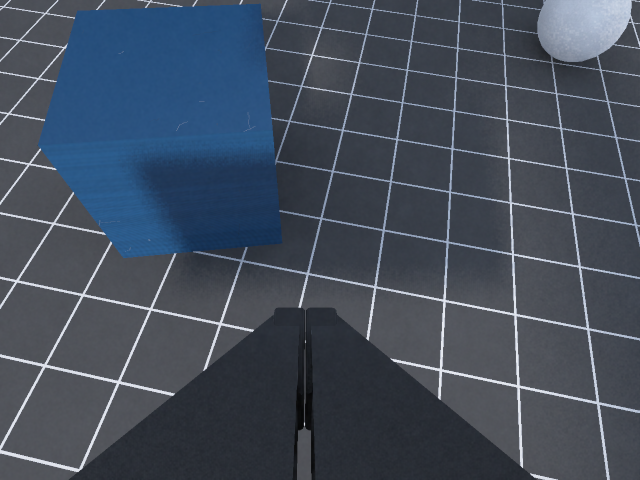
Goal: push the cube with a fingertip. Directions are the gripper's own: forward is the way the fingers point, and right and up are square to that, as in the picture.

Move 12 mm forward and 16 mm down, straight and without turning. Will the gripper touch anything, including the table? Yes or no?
No
